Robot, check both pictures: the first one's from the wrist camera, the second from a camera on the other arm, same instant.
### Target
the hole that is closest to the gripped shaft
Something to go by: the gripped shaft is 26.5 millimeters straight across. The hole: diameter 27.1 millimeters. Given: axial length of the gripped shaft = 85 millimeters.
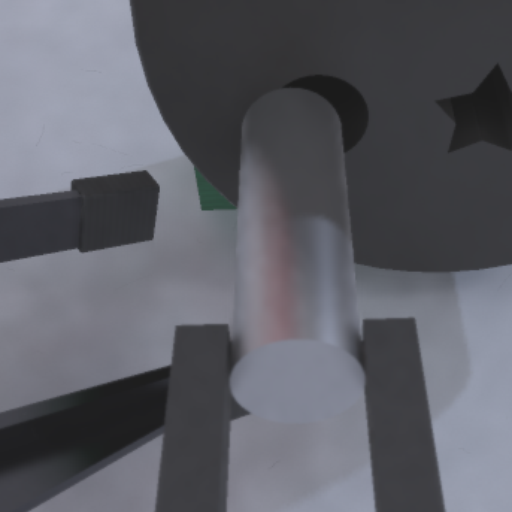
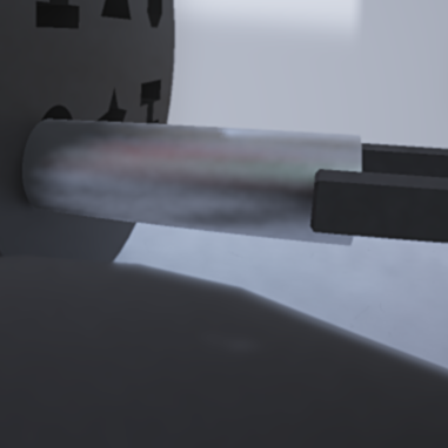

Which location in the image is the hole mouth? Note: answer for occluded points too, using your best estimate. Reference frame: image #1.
[317, 119]

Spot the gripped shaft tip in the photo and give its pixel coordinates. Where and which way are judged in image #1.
[291, 132]

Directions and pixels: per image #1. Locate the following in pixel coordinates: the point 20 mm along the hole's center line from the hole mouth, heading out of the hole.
[320, 170]

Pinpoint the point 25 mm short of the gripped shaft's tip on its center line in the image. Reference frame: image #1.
[293, 191]

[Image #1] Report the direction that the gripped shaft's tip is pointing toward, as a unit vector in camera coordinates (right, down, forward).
[-0.03, -0.76, 0.65]

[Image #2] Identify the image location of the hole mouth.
[55, 149]

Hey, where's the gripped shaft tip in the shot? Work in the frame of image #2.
[46, 164]

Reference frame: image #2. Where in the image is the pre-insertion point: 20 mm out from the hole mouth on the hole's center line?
[116, 158]

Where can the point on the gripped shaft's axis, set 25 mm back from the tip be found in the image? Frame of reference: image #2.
[127, 171]

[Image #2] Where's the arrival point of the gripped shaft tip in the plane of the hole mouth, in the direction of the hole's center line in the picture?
[43, 163]

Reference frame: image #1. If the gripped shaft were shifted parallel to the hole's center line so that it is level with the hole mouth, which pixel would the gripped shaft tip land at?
[291, 130]

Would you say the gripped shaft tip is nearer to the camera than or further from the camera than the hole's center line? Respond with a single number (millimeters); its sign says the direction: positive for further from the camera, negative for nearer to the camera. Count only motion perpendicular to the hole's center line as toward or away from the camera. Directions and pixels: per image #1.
3.0

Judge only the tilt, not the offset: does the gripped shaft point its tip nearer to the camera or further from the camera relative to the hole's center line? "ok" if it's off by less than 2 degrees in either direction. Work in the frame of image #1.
Further

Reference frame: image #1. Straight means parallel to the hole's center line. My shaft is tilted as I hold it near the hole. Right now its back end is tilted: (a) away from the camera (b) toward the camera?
b
